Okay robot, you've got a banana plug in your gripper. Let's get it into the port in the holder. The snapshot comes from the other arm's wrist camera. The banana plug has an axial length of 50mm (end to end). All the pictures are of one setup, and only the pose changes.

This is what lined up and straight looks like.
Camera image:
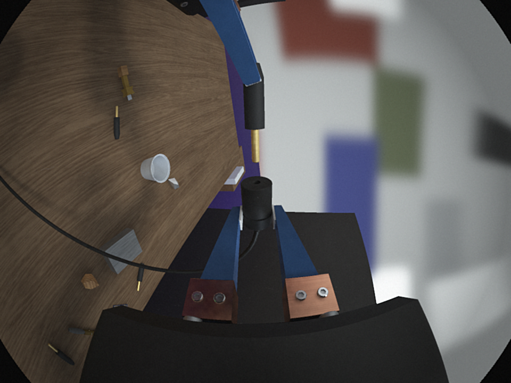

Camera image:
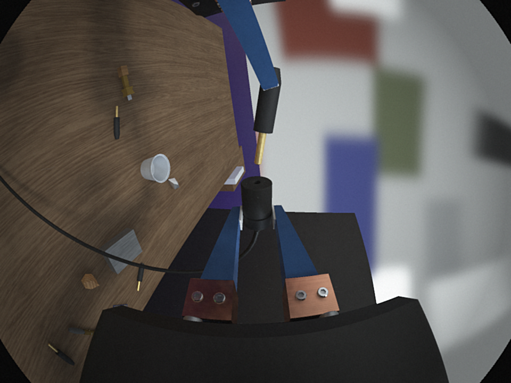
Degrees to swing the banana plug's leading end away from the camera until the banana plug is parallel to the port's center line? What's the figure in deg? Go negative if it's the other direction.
-1.5
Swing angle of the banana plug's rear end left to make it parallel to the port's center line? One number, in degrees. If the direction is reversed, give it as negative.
+9.7
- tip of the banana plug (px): [257, 163]
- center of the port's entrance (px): [256, 182]
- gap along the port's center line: 10.4 mm

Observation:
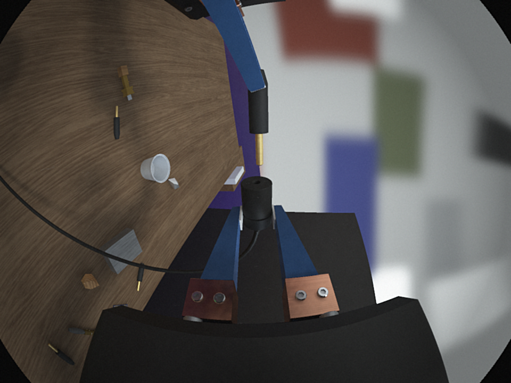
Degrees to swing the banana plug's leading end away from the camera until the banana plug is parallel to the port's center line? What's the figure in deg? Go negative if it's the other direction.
+0.1
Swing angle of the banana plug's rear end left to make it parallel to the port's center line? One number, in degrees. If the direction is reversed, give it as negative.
-0.1
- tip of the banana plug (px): [259, 164]
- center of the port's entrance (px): [256, 182]
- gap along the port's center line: 9.1 mm

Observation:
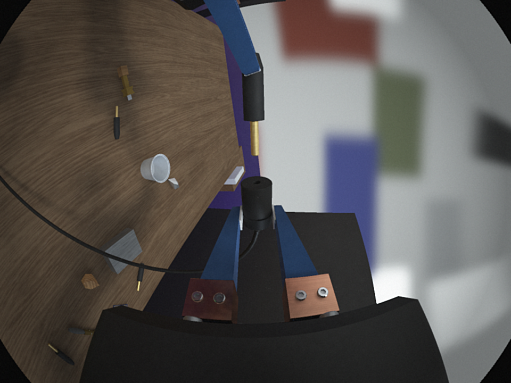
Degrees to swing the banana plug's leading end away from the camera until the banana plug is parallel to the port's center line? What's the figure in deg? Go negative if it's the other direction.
-0.5
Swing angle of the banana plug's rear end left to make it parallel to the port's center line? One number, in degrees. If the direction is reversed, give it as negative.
-0.1
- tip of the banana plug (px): [255, 155]
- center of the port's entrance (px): [256, 182]
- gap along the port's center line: 16.3 mm

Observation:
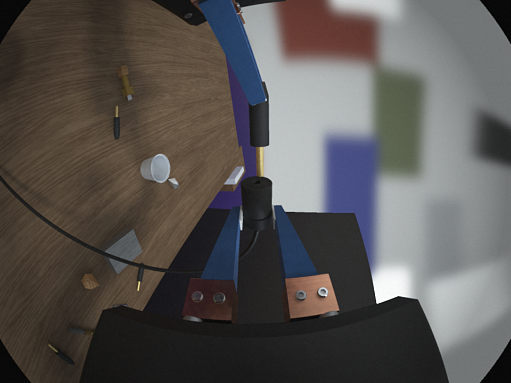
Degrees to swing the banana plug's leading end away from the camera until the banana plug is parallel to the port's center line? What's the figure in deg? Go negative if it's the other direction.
0.0
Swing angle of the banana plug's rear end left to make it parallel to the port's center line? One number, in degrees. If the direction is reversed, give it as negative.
0.0
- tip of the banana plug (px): [260, 176]
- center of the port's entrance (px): [256, 182]
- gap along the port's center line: 2.7 mm

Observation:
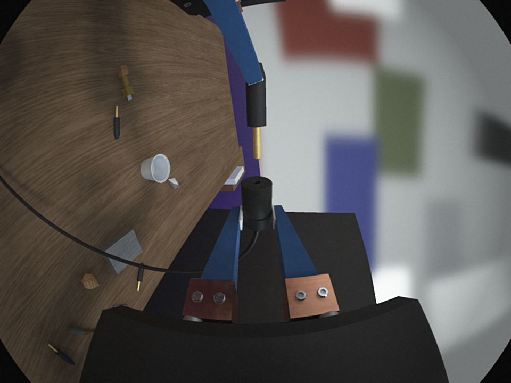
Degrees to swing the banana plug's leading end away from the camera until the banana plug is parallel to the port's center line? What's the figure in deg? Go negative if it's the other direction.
0.0
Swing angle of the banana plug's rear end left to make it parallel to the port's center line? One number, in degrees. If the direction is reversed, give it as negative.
+0.2
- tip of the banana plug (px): [257, 158]
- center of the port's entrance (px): [256, 182]
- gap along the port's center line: 12.6 mm

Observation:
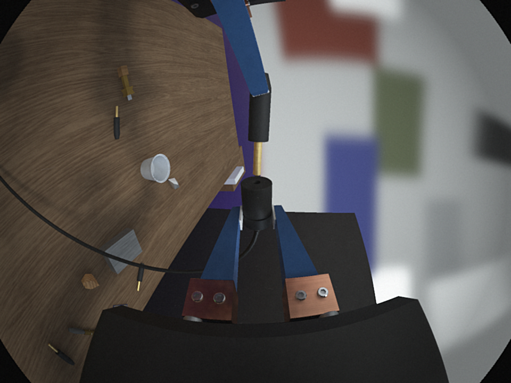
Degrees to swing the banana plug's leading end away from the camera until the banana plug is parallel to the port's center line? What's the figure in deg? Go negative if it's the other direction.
+2.3
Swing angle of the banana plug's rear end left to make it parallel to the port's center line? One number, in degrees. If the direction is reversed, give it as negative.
+3.8
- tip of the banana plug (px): [256, 175]
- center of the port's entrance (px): [256, 182]
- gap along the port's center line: 6.5 mm

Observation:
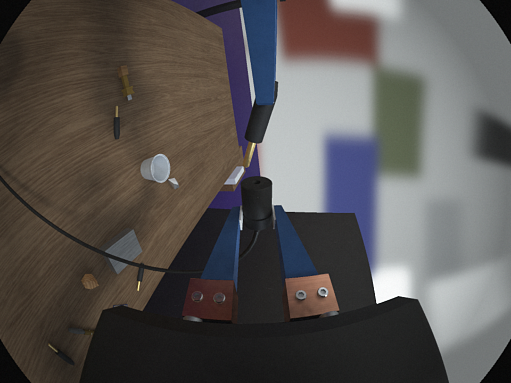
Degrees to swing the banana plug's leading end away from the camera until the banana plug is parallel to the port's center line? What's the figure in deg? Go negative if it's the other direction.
-13.3
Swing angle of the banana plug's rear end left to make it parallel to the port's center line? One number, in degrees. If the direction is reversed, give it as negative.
+16.2
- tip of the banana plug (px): [245, 166]
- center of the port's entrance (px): [256, 182]
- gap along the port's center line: 6.5 mm
